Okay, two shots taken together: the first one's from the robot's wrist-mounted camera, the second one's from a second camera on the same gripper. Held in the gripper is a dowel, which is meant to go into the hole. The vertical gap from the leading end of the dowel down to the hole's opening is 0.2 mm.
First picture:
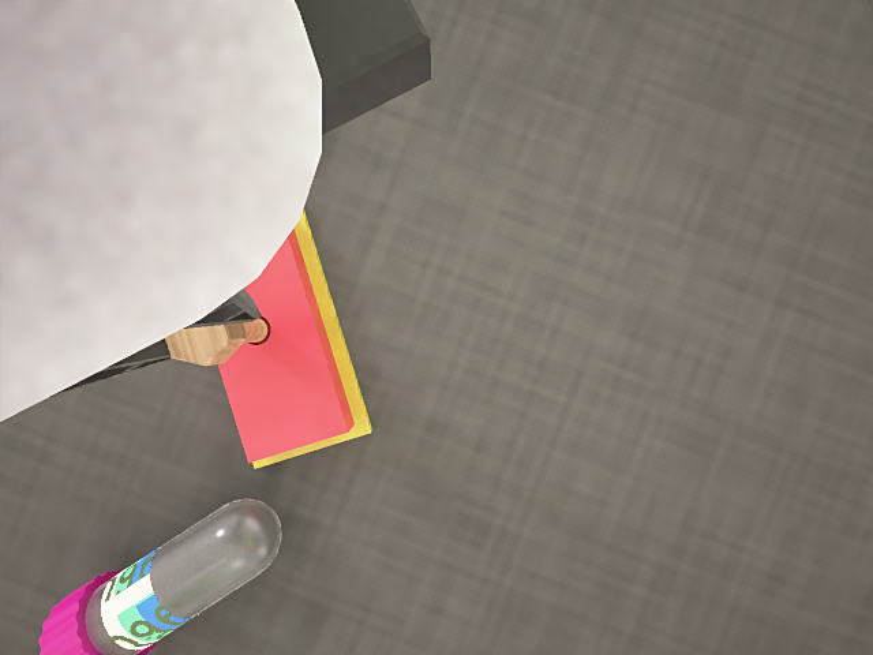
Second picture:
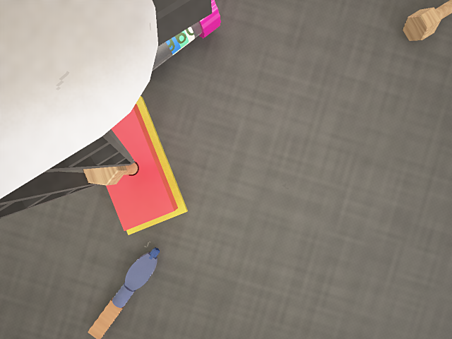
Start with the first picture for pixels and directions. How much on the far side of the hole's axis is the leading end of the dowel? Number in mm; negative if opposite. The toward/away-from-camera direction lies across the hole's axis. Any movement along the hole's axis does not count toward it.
0.0
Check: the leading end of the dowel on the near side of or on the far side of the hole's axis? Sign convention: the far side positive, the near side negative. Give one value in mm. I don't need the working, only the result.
0.0
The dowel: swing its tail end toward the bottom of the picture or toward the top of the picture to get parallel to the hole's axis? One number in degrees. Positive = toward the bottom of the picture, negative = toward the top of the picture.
0
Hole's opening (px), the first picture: [255, 330]
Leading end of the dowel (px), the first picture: [255, 330]
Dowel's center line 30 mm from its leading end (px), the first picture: [206, 330]
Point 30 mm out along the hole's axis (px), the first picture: [206, 330]
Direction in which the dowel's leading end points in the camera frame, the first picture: [0.00, 0.00, 1.00]
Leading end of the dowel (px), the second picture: [131, 168]
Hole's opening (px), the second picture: [131, 168]
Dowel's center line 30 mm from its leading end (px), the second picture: [105, 167]
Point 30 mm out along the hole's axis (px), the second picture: [105, 167]
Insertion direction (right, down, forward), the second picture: [0.00, 0.00, 1.00]
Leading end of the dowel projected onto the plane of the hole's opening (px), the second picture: [131, 168]
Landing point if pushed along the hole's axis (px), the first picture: [255, 330]
